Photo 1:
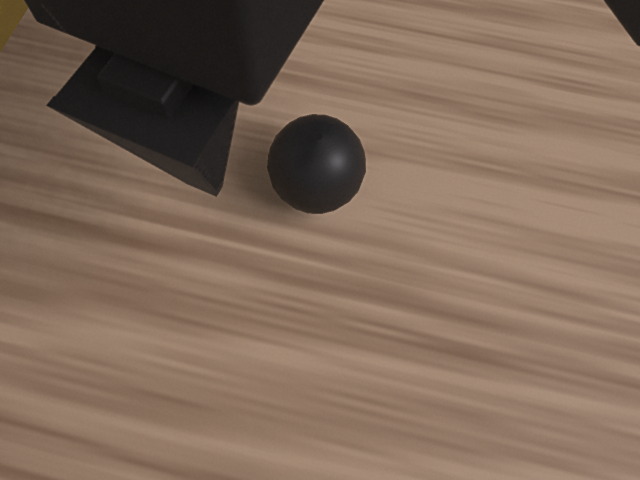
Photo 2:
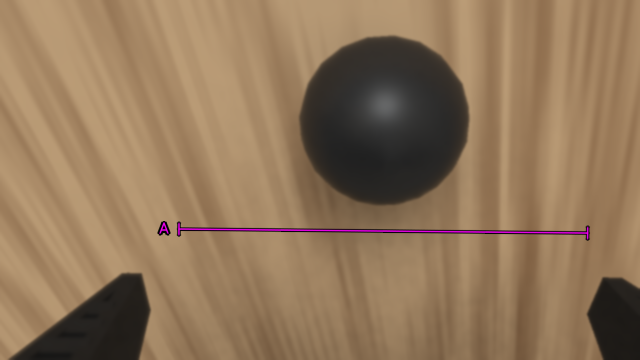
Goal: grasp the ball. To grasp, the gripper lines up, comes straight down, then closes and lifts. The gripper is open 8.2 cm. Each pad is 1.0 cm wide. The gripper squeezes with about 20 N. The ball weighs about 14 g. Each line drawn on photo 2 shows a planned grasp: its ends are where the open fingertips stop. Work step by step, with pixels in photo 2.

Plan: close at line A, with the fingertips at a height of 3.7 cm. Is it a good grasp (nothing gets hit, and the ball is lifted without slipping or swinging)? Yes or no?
Open fingertips: [178, 229] and [587, 233]
Way in: clear.
Between the pads: nothing. They close 0.4 cm short of it.
Answer: No
